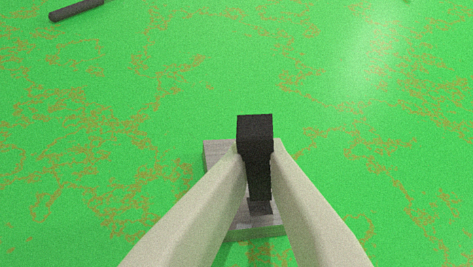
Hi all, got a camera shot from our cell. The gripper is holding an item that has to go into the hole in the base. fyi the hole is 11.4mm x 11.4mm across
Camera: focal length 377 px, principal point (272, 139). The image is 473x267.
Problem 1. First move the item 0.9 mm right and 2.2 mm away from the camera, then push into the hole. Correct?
No. That move goes the wrong way. Tilt the item's back end 11° right and 5° away from the camera, pivoting on its bottom. Twist it 12° counterclockwise, as seen from its back end. Shift the item 0.9 mm right and 2.2 mm toward the camera. Then guide it straight in.

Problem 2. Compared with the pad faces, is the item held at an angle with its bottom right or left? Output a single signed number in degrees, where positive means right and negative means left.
0
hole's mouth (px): (259, 205)
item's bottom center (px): (260, 192)
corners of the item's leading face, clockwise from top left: (250, 183), (271, 182), (271, 200), (249, 201)
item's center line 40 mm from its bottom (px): (255, 134)
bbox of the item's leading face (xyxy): [249, 182, 271, 201]
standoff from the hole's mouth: 7.8 mm
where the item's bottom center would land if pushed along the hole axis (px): (258, 201)
